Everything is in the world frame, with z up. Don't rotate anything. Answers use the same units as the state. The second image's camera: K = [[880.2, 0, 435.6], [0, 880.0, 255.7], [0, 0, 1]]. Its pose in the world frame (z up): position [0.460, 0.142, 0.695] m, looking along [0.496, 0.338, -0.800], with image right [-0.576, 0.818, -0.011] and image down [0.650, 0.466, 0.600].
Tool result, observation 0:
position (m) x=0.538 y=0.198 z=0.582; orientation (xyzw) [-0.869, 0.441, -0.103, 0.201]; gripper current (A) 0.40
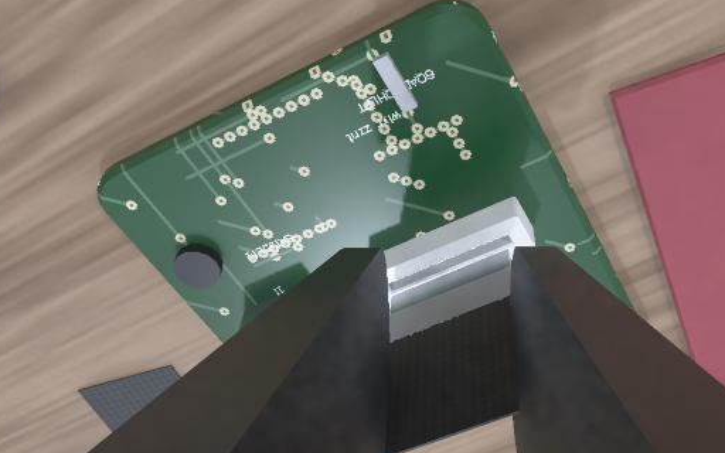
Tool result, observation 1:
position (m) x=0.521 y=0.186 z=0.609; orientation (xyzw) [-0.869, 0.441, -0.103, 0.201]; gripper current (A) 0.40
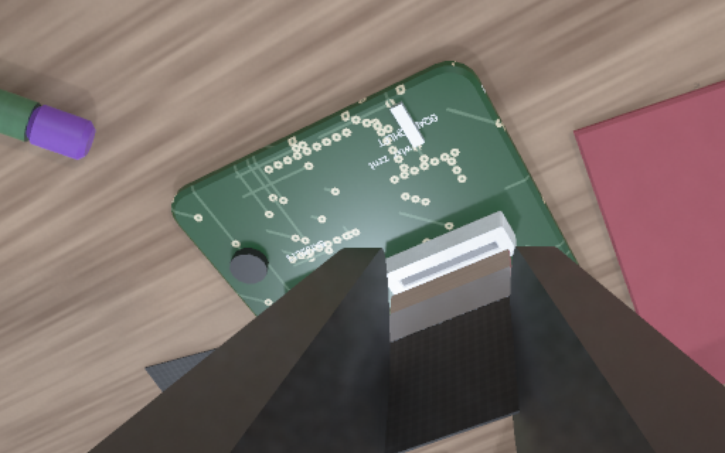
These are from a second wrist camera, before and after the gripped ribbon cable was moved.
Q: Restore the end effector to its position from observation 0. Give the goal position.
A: x=0.538 y=0.198 z=0.582
